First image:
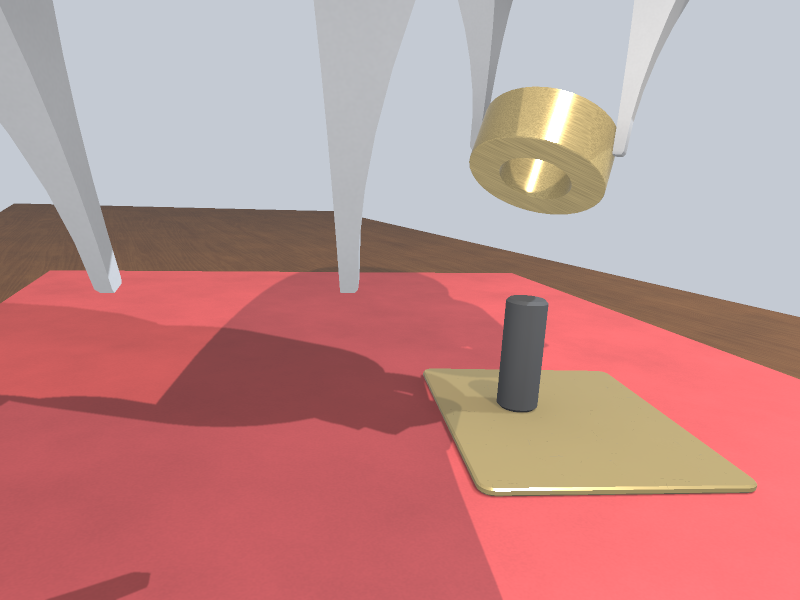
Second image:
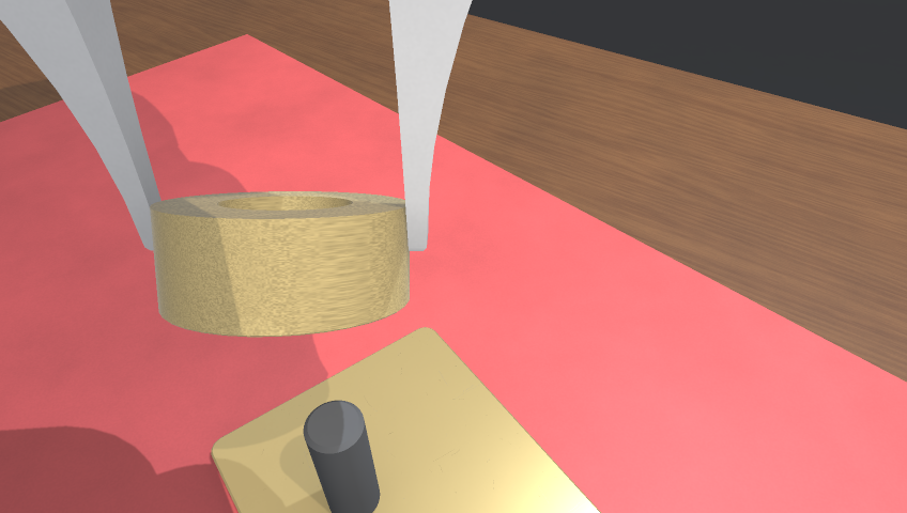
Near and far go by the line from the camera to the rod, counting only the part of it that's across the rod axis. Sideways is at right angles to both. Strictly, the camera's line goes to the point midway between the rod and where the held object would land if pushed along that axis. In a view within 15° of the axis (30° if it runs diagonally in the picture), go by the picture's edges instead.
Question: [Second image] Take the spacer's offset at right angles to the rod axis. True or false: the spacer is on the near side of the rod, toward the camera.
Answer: False
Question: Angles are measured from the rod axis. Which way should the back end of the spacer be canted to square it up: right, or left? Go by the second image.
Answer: It should be canted left.
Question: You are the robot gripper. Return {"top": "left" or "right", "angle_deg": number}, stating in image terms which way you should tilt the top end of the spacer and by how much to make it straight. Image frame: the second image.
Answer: {"top": "left", "angle_deg": 13}
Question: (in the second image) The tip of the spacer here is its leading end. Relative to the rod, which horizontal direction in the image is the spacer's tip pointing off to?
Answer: Left
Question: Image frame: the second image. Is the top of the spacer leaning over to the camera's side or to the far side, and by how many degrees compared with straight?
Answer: To the far side, 30 degrees.
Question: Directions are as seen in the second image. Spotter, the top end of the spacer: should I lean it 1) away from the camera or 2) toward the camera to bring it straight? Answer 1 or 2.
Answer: 2
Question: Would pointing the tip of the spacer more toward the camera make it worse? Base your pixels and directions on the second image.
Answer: Yes
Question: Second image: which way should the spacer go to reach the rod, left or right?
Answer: right
